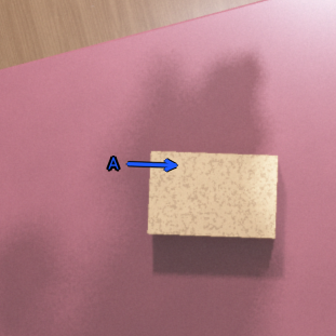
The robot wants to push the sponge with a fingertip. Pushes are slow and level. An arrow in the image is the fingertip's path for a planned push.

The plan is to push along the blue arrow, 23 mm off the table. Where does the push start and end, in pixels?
From [128, 163] to [174, 165]

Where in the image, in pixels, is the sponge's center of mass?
[214, 195]

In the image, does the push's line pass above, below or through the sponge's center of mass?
Above it

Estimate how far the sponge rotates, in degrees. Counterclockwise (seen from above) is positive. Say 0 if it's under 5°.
-8
